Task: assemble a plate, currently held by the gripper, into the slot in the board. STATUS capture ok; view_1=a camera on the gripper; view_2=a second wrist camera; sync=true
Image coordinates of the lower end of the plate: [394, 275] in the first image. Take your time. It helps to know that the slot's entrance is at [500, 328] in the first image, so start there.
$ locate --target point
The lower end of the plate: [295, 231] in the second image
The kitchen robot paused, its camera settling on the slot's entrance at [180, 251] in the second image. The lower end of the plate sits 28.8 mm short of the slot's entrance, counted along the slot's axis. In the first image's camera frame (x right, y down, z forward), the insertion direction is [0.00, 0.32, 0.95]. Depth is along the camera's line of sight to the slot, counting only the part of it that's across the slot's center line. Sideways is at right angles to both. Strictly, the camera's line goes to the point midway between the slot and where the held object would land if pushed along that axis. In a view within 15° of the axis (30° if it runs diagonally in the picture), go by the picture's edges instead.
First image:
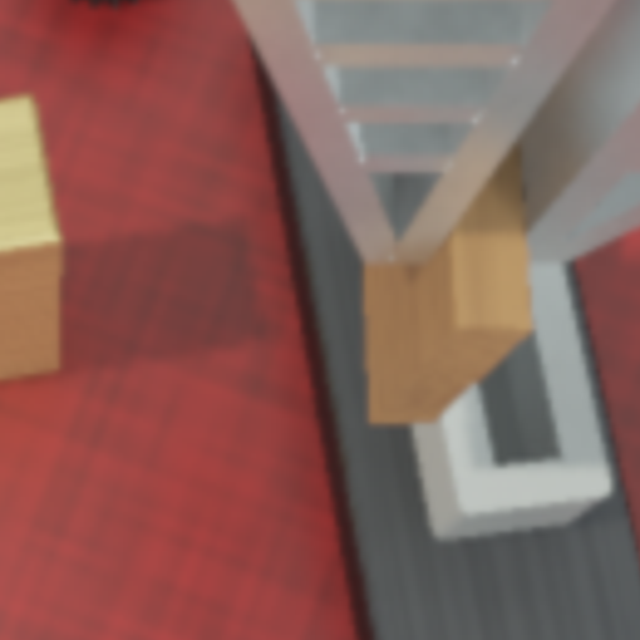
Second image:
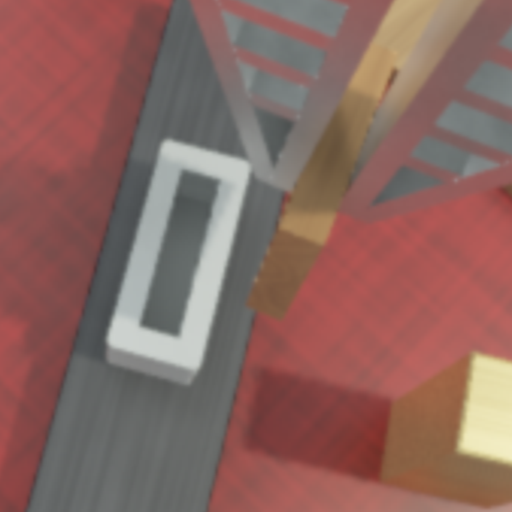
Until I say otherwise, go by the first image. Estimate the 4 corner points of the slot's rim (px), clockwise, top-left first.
[440, 202], [506, 193], [563, 459], [494, 468]

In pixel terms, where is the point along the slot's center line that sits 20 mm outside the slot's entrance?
[539, 277]

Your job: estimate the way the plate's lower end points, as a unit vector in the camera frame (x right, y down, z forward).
[-0.03, 0.29, 0.96]

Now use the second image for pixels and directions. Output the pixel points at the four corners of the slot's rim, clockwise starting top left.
[181, 168], [221, 178], [179, 338], [138, 327]

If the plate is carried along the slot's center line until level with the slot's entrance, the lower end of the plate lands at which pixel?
[270, 274]

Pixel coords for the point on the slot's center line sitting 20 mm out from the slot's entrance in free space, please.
[189, 220]

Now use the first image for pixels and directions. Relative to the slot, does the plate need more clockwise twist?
No.

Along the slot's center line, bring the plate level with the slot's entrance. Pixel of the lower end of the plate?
[354, 349]

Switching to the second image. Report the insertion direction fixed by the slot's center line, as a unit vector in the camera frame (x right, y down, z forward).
[0.00, 0.32, 0.95]

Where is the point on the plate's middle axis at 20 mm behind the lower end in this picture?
[316, 188]

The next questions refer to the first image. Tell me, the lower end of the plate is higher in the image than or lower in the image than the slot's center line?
lower

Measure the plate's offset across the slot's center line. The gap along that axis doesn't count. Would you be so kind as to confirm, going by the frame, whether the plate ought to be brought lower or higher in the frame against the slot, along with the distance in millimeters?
Higher, 2.5 mm

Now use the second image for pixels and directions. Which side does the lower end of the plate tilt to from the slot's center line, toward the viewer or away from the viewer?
toward
